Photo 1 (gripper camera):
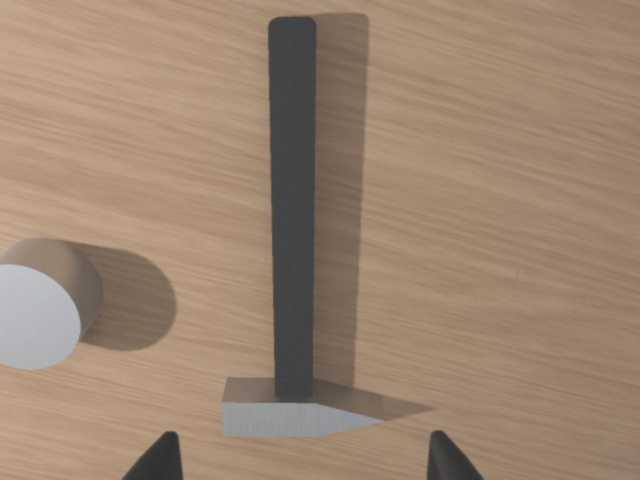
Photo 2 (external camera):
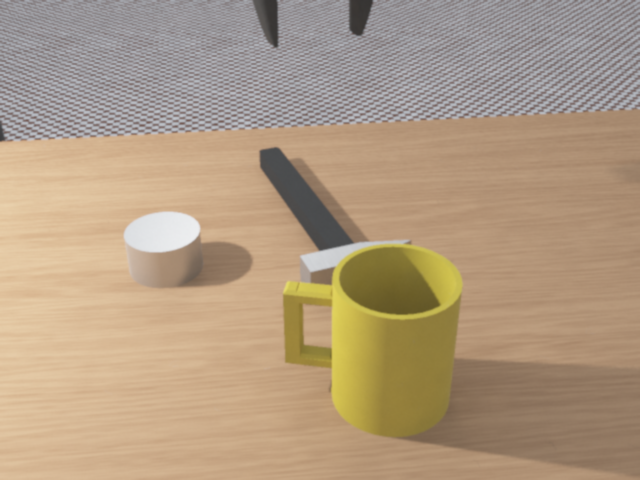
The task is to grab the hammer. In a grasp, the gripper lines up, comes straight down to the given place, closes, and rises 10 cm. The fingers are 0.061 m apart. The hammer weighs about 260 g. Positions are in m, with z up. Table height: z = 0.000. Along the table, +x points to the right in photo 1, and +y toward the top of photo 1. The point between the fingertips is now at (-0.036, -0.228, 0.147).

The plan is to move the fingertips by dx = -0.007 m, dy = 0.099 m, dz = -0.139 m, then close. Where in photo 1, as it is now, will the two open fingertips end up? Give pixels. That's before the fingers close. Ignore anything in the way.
(216, 14) and (367, 15)

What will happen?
It swings in the fingers, since they grip too far from its center of mass.
